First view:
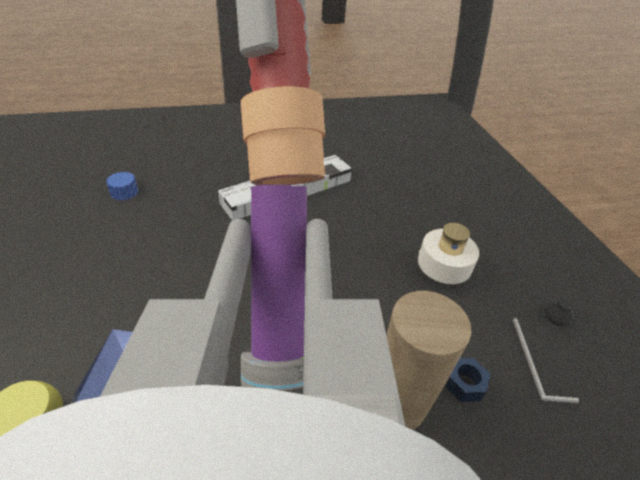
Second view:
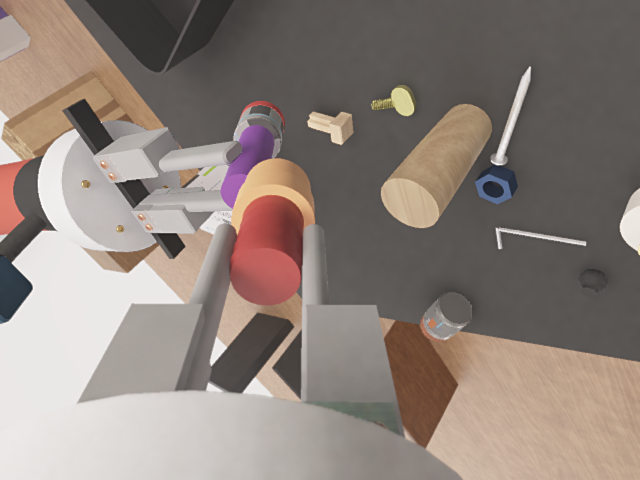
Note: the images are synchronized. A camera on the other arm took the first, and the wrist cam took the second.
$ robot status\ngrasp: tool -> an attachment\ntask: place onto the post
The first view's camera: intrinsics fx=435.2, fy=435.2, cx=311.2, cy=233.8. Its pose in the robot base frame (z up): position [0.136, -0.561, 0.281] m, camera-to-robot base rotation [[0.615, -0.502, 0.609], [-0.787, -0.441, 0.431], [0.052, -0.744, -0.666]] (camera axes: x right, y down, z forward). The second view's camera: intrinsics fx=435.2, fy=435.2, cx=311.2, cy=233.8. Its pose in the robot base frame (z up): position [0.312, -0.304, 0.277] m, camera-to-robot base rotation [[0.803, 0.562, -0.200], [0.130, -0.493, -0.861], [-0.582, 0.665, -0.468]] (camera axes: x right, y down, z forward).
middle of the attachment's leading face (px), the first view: [288, 180]
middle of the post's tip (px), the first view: [278, 186]
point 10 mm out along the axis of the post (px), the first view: [278, 159]
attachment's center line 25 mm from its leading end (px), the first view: [283, 119]
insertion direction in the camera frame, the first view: [0.00, 1.00, 0.04]
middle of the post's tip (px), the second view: [242, 193]
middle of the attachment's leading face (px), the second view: [277, 189]
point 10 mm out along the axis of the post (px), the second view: [239, 204]
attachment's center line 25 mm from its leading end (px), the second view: [274, 214]
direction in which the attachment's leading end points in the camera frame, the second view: [-0.01, -0.49, 0.87]
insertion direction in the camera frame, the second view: [0.01, -0.57, 0.82]
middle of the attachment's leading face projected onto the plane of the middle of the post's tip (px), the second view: [278, 185]
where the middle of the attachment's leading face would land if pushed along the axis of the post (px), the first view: [288, 189]
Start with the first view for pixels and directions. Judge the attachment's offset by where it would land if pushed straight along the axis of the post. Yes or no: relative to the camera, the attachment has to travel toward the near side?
Yes
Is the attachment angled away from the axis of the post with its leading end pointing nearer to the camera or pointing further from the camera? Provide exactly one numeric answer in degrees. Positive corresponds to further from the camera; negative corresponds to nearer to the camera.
-4
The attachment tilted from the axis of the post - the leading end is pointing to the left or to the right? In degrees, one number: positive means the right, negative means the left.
4
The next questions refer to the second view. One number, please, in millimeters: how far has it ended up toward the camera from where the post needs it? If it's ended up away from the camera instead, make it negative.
+8 mm
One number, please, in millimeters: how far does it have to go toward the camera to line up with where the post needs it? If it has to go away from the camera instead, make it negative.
-8 mm
